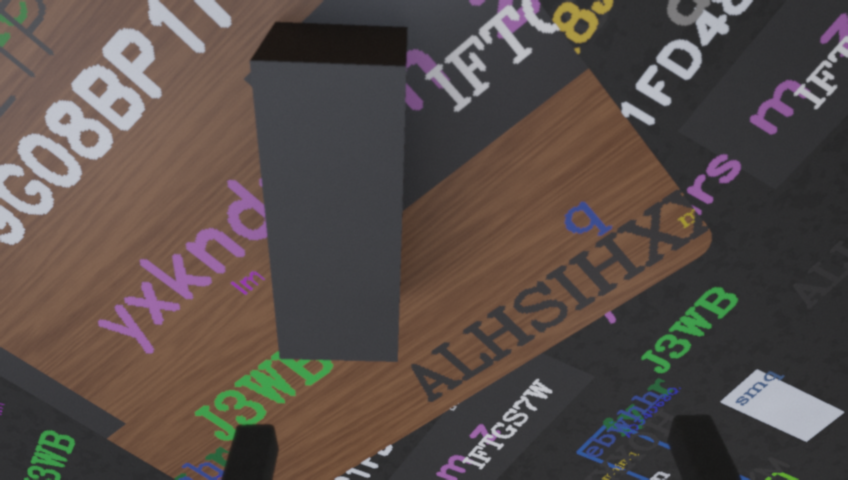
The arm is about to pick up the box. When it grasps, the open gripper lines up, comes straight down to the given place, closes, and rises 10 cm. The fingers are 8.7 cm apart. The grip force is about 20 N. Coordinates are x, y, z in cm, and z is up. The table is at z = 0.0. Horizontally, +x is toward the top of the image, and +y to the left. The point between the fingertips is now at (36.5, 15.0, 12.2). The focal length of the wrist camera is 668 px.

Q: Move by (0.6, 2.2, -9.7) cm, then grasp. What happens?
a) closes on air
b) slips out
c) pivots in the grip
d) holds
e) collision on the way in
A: d

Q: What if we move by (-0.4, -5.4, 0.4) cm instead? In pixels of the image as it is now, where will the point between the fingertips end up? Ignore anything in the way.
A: (719, 454)
